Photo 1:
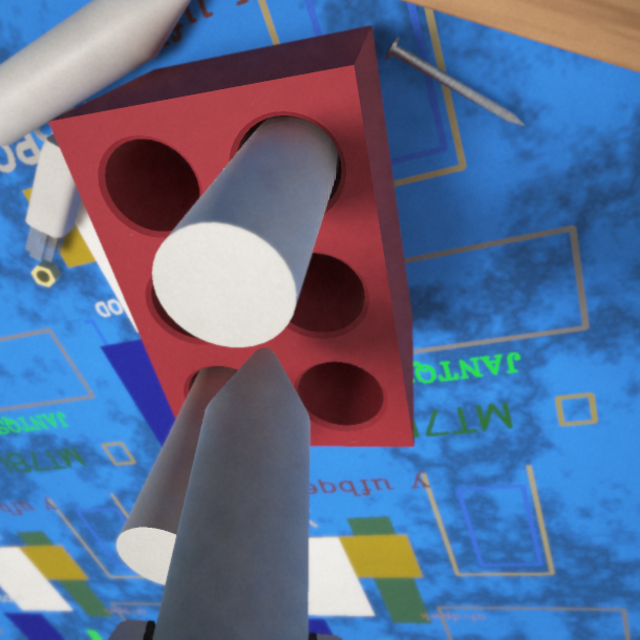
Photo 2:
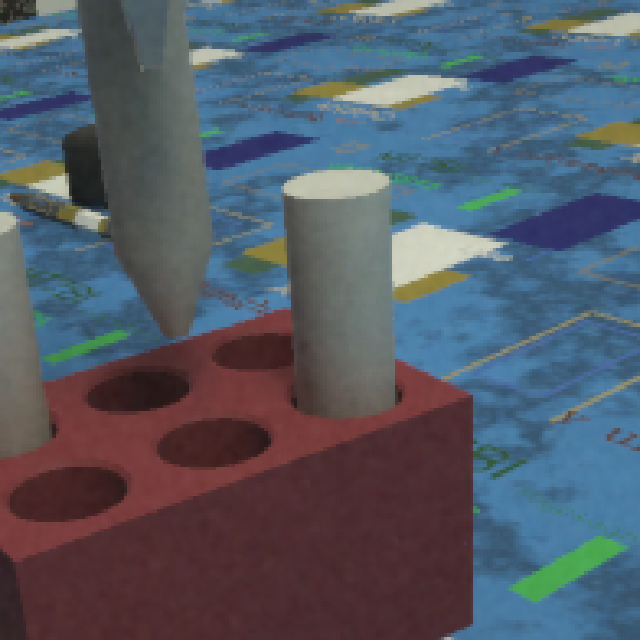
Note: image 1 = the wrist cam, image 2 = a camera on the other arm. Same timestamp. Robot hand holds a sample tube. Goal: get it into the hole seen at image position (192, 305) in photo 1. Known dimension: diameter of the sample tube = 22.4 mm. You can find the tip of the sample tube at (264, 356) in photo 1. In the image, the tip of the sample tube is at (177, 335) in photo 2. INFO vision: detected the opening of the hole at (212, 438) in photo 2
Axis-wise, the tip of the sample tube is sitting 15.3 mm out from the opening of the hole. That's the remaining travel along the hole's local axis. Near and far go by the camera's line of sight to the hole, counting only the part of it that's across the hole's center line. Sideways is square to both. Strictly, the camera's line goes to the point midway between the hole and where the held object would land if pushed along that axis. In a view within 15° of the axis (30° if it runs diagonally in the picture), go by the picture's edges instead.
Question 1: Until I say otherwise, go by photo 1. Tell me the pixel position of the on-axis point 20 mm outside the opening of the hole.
(163, 354)
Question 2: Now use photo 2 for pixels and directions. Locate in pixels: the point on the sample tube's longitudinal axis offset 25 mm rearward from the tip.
(161, 226)
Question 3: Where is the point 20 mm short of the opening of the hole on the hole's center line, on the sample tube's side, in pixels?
(204, 353)
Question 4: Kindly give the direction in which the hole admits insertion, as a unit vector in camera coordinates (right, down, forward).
[0.11, 0.89, 0.45]
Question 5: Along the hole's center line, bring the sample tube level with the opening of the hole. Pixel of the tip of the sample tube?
(183, 396)
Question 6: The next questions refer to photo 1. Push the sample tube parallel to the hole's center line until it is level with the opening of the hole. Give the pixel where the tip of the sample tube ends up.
(278, 318)
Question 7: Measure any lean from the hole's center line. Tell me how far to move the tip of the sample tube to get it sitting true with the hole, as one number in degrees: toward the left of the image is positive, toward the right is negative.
-8°
